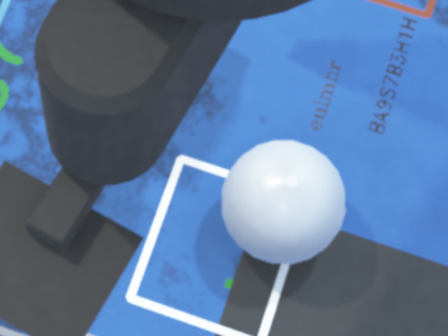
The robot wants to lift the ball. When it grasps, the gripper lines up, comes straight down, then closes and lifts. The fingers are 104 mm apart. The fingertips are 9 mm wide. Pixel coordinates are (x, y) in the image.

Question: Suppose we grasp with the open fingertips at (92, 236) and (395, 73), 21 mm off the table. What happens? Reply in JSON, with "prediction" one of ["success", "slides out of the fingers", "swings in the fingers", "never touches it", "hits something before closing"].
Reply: {"prediction": "slides out of the fingers"}
